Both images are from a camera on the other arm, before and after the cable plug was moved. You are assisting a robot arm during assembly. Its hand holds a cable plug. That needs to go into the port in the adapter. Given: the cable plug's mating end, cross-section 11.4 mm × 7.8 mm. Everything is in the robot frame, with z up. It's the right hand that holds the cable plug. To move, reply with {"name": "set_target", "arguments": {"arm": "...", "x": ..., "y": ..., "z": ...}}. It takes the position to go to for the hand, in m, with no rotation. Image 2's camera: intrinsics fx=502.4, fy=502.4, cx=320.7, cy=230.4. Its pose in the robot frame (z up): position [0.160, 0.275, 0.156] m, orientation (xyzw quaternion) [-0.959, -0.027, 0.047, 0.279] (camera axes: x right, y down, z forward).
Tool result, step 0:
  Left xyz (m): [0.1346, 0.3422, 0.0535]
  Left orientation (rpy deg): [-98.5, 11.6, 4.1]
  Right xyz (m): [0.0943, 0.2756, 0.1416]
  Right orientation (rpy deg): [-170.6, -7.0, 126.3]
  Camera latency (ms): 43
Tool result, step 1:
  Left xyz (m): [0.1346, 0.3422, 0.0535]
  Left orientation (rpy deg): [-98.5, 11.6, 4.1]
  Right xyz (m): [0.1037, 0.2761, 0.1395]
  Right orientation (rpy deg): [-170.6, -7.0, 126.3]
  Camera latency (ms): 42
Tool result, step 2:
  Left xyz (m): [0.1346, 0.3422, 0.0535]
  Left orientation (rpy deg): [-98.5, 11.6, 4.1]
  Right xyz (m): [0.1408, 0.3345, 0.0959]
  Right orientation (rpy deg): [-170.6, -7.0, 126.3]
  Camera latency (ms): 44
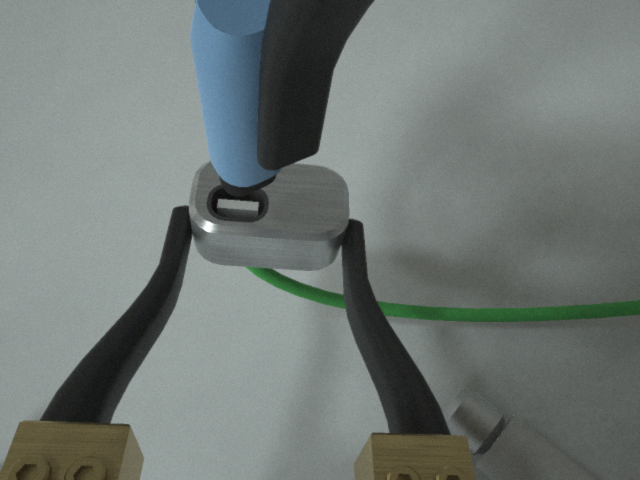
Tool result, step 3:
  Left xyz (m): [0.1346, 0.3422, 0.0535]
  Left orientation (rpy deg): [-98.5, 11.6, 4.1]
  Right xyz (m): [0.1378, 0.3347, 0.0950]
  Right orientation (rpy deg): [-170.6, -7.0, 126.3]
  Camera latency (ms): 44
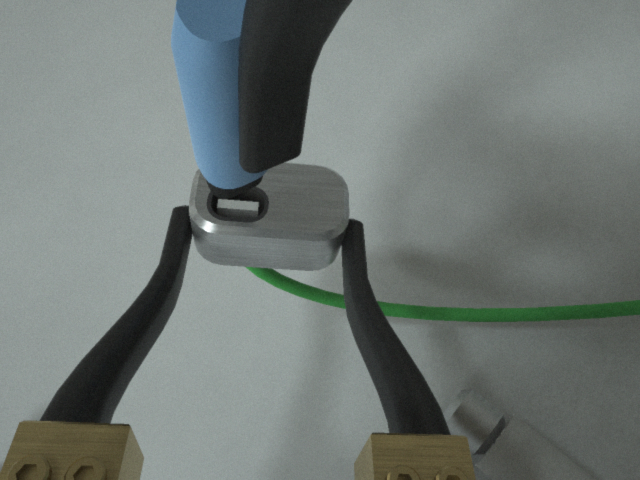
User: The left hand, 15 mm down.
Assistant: {"name": "set_target", "arguments": {"arm": "left", "x": 0.1346, "y": 0.3422, "z": 0.0385}}

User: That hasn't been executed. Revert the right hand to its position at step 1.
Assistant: {"name": "set_target", "arguments": {"arm": "right", "x": 0.1037, "y": 0.2761, "z": 0.1395}}
